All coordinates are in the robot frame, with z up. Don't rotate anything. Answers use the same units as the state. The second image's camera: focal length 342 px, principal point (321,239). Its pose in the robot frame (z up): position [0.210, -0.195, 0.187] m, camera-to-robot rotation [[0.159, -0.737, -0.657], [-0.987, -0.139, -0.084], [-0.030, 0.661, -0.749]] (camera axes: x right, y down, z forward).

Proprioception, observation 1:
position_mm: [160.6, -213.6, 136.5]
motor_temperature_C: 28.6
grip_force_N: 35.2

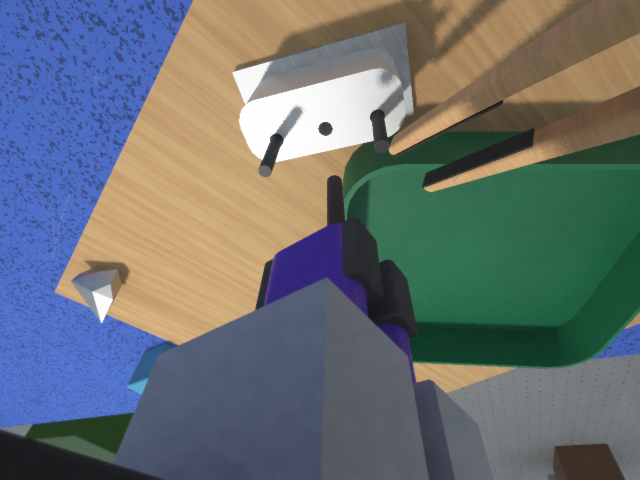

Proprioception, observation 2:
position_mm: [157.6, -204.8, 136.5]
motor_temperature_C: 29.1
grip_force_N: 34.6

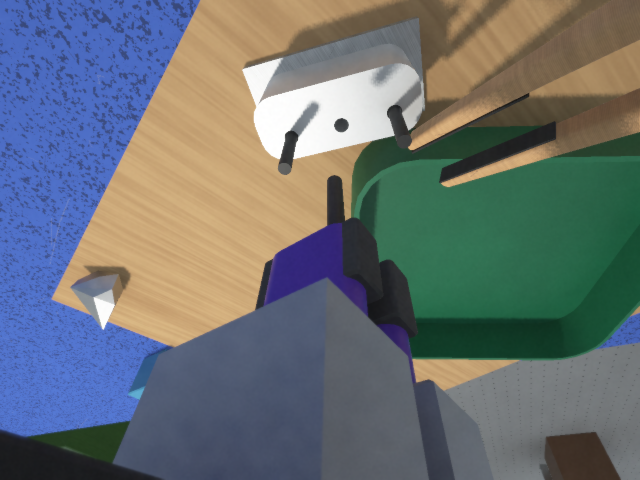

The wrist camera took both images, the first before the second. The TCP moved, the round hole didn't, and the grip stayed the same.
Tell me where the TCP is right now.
[157.6, -204.8, 136.5]

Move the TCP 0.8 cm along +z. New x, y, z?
[157.6, -204.8, 144.5]

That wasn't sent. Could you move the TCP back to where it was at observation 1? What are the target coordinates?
[160.6, -213.6, 136.5]

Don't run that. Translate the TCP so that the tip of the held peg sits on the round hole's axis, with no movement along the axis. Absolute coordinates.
[159.8, -207.0, 136.5]
